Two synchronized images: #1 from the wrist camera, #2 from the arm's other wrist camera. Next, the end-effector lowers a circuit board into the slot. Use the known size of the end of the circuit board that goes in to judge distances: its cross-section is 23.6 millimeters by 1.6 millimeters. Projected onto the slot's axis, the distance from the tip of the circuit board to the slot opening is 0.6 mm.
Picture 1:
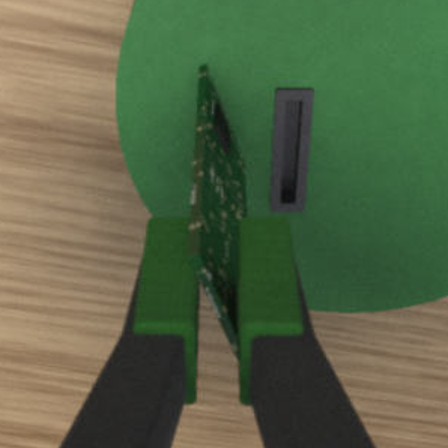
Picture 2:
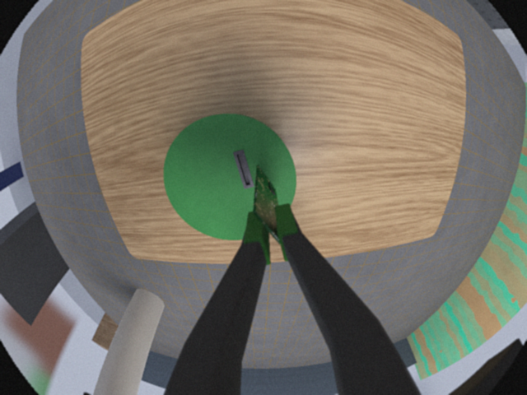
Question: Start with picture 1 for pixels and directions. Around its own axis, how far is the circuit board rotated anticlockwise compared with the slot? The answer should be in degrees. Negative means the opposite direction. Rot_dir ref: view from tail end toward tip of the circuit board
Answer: 20
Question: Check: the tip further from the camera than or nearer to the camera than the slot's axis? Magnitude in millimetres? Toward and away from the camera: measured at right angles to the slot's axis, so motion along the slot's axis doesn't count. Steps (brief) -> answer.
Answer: Picture 1: tip at [222, 114], slot at [290, 154]
Picture 2: tip at [266, 177], slot at [243, 170]
Let g be the gap along the axis, d the offset away from picture 1's camera, and s the offset to the right in picture 1
s ≈ -13.7 mm
In picture 1 it looks -10.6 mm out along the axis: 0.48 g + 0.87 d + 0.07 s = -10.6
In picture 2 it looks 0.7 mm out along the axis: 0.32 g - 0.75 d + 0.58 s = 0.7
Solving: g = 0.5 mm, d = -11.3 mm
Answer: nearer, 11.3 mm
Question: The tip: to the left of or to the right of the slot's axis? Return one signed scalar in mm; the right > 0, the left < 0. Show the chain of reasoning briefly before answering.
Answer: Tip at [222, 114], slot at [290, 154]
Gap along the axis ≈ 0.6 mm
Pushed straight in, it lands at [222, 113]
Its miss has a component of 64.5 px to the left
Scale that way ≈ 4.69 px/mm
Offset = 64.5 / 4.69 = 13.8 mm
Answer: -13.8
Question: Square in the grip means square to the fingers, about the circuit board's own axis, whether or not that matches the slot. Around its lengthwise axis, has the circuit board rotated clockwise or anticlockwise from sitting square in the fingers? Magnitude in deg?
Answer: anticlockwise, 20°
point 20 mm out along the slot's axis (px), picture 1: [298, 202]
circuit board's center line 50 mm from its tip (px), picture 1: [223, 252]
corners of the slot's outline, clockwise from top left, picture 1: [285, 100], [302, 100], [295, 203], [280, 203]
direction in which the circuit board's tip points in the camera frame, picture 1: [0.02, -0.57, 0.82]
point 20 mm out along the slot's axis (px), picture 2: [241, 179]
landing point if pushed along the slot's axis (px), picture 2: [266, 177]
